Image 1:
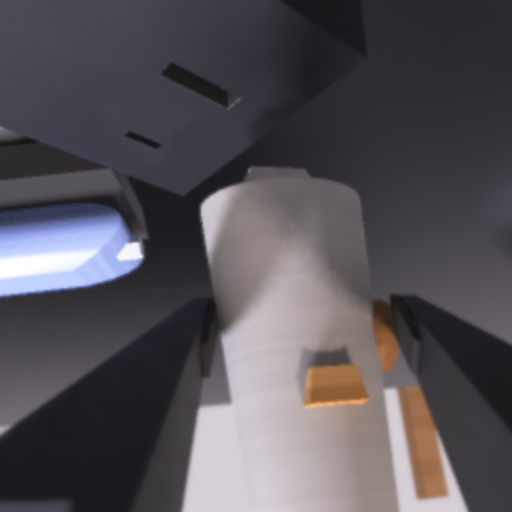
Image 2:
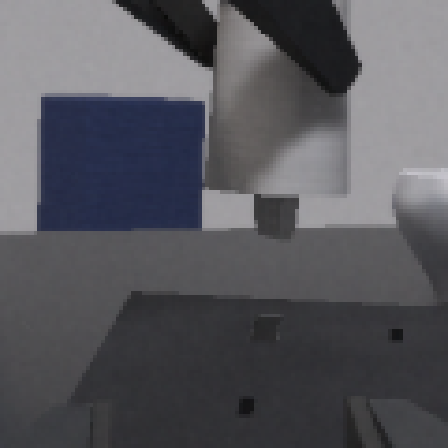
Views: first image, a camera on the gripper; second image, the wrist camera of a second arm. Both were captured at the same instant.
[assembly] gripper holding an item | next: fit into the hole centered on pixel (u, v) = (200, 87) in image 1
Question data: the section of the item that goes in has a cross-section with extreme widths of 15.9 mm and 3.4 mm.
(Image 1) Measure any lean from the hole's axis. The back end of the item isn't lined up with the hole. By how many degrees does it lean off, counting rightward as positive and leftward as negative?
+6°
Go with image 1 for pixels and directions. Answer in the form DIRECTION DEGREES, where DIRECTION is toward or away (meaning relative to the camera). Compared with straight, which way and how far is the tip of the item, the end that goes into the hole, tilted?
toward 5
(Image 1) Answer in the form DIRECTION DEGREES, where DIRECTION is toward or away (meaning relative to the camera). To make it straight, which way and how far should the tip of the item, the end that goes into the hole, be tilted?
away 5
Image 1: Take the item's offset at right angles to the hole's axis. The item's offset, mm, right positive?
16.1 mm
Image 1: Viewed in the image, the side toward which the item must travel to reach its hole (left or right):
Left
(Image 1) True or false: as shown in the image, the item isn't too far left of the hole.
True
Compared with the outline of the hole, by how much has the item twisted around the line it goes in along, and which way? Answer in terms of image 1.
Anticlockwise, 22°.
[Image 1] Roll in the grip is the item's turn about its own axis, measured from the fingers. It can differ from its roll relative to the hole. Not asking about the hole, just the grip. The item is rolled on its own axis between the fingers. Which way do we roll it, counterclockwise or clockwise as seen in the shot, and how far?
Counterclockwise, 18°
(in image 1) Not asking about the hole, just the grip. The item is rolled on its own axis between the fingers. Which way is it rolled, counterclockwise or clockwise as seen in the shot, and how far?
Clockwise, 18°
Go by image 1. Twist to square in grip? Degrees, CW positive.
-18°
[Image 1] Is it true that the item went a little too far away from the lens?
Yes
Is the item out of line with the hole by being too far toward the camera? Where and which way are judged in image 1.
No
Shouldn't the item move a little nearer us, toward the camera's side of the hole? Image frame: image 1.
Yes
